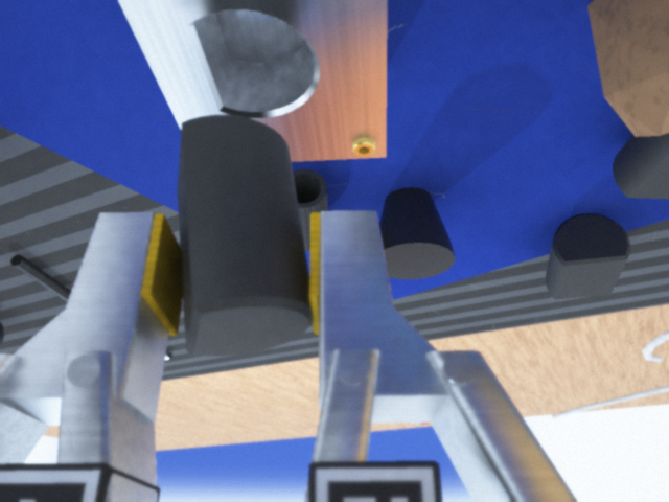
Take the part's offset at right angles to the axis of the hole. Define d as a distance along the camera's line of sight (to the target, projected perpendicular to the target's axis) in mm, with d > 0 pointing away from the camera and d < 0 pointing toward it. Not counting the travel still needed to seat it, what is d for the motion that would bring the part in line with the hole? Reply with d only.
-4.0

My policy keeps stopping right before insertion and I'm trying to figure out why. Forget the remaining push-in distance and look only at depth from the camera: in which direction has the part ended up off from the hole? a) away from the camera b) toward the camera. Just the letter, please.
a

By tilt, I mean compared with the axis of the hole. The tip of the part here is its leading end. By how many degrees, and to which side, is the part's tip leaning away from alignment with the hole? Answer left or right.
9 degrees, left

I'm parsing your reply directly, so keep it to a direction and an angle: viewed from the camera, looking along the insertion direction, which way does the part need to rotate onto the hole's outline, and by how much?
counterclockwise 20°

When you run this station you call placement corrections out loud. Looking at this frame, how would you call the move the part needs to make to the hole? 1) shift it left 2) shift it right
2

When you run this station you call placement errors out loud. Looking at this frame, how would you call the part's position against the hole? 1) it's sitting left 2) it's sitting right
1

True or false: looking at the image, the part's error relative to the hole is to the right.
False
